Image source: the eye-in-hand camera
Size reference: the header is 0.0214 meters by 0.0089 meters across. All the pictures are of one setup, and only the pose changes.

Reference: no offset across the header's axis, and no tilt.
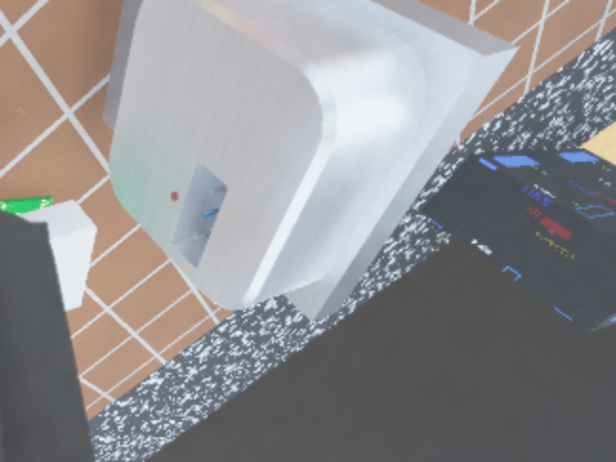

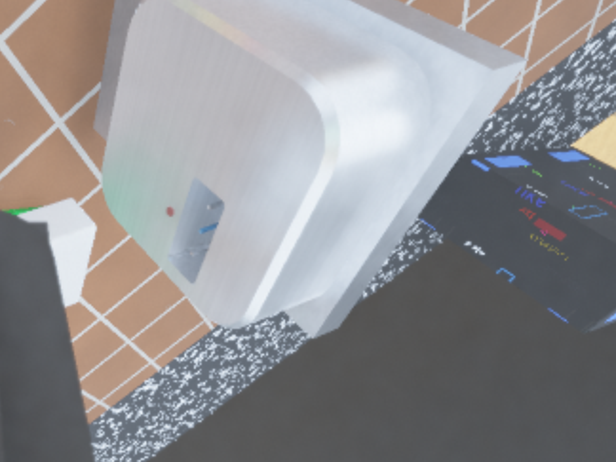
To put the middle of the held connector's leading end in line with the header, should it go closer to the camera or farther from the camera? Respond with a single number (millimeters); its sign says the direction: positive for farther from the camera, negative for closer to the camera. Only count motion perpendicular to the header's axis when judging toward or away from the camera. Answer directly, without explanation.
-3.6
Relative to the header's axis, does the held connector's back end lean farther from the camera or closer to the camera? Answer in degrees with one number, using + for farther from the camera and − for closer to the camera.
-1
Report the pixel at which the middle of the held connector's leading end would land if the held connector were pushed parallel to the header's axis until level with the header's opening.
[176, 218]

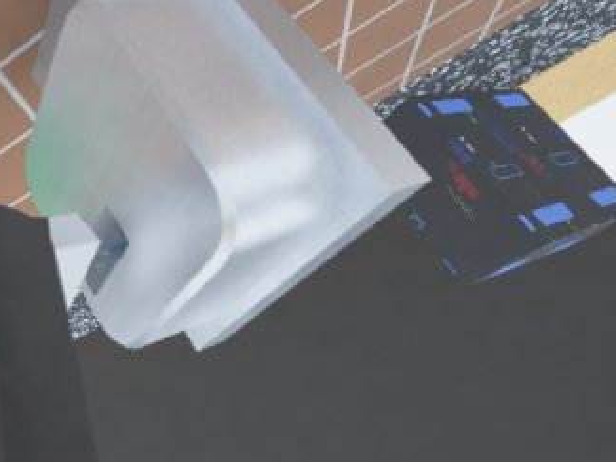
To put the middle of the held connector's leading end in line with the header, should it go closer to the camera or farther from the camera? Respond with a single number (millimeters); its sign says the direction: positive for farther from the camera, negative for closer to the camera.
-2.1
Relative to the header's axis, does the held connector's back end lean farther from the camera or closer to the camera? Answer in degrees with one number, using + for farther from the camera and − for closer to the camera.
-11
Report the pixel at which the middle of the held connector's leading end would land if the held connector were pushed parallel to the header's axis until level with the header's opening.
[96, 258]

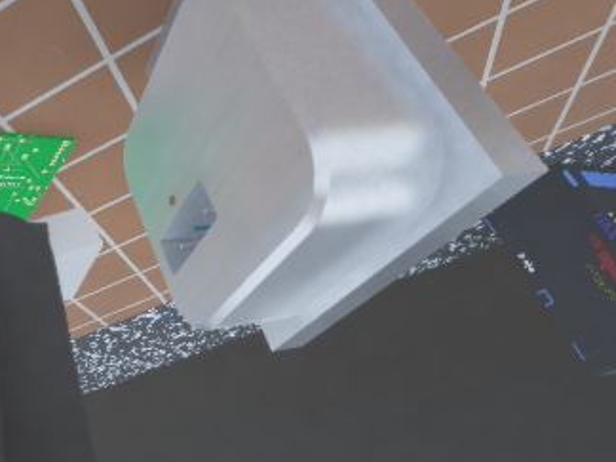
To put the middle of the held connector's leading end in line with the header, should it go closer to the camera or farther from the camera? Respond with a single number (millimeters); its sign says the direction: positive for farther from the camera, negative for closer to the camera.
1.0
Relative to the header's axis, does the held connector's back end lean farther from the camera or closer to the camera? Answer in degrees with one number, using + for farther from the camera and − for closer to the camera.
-7
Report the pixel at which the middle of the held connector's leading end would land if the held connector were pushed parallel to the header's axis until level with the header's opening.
[189, 240]

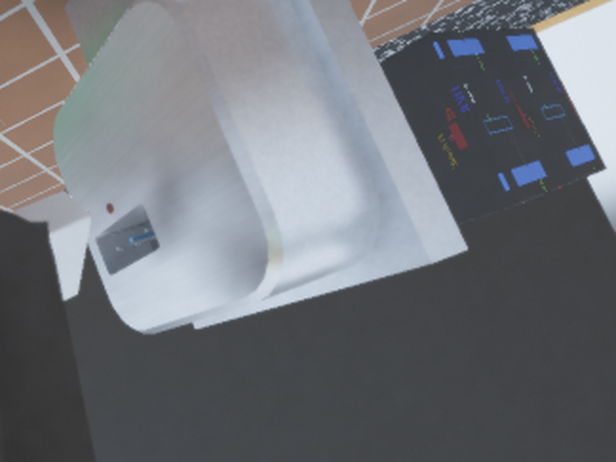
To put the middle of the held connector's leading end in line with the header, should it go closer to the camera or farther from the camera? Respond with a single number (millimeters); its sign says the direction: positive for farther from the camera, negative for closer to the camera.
-0.3
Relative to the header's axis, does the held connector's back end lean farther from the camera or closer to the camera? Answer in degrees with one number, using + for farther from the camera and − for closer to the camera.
-5
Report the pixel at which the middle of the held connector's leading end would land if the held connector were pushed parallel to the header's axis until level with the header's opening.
[119, 229]

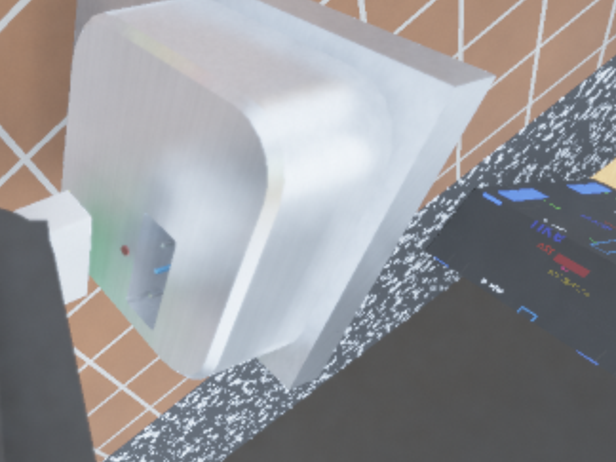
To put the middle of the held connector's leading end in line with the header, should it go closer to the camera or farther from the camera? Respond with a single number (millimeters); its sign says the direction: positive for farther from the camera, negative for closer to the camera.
-7.3
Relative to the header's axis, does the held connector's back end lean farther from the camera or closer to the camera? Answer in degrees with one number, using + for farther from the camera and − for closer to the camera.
5
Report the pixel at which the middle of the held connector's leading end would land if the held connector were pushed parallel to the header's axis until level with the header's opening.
[113, 233]

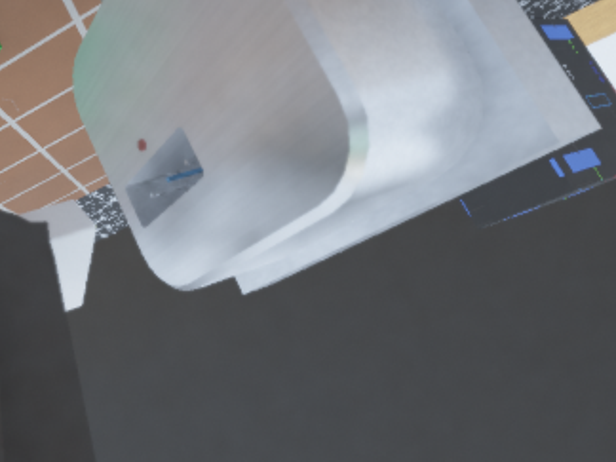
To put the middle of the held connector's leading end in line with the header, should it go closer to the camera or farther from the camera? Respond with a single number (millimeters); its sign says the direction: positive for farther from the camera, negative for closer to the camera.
-14.1
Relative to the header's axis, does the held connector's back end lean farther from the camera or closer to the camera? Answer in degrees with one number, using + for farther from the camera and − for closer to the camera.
1
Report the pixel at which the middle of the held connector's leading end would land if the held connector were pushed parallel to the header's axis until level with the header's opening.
[131, 237]

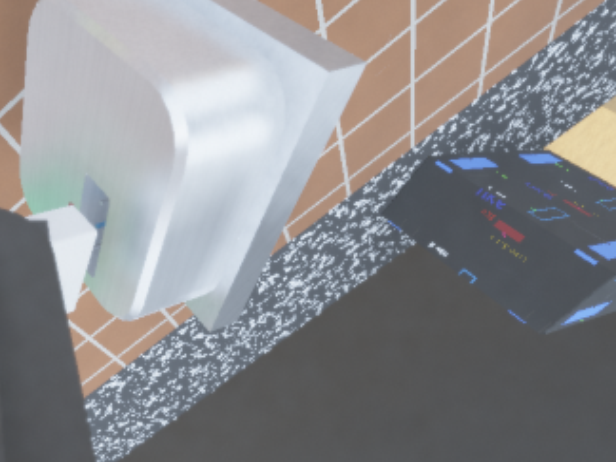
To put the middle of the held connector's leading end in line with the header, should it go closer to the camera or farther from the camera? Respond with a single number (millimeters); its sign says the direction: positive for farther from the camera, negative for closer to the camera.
3.8
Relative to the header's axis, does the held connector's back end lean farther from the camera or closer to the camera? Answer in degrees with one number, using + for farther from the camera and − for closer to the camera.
-6
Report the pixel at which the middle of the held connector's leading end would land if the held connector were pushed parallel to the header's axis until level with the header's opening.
[106, 249]
